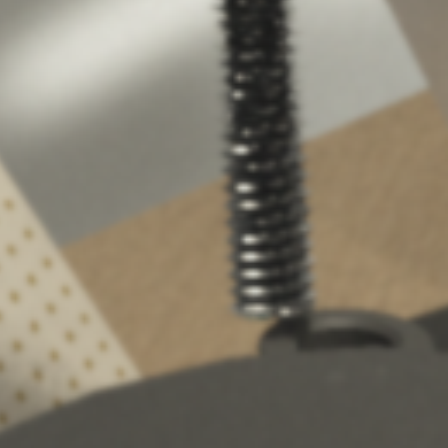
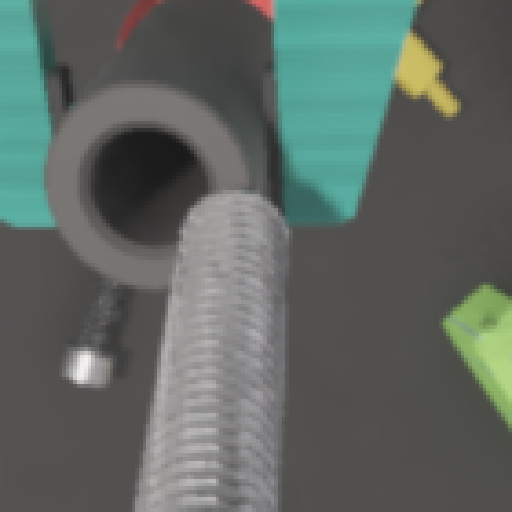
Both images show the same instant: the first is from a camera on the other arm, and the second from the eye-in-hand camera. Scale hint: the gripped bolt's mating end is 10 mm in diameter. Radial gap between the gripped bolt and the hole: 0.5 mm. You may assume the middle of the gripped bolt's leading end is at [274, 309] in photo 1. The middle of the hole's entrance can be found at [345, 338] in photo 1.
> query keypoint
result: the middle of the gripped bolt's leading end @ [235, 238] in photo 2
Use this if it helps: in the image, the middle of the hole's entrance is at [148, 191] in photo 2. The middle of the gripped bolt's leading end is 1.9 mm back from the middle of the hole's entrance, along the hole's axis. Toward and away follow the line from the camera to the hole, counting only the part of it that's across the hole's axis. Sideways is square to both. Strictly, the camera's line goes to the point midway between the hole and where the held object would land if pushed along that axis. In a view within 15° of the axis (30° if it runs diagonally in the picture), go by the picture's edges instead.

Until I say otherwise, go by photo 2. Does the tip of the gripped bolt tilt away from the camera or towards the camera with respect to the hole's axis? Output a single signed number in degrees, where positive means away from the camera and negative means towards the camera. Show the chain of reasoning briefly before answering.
Tip at [235, 238]
30 mm back along its center line: [215, 431]
If it were straight, that would be at [186, 382]
The difference has a component of 35.1 px away from the camera
At about 12.04 px/mm, that's 35.1 / 12.04 = 2.9 mm
Its tail end leans asin(2.9 / 30) = 6° that way, so its tip points towards the camera
Answer: -6
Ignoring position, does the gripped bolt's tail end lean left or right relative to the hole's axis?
Right
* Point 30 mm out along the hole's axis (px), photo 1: [348, 63]
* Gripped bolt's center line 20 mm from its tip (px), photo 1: [262, 130]
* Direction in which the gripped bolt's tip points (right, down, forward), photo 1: [0.06, 0.98, 0.19]
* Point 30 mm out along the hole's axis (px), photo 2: [77, 324]
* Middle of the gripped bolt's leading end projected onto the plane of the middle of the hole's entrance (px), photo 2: [237, 231]
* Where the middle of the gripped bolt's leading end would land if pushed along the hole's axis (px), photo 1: [274, 325]
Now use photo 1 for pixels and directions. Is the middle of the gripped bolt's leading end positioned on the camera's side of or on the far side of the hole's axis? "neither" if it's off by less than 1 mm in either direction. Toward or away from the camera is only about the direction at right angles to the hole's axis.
Far side
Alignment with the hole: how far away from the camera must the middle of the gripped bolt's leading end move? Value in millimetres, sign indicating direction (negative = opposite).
-3.8
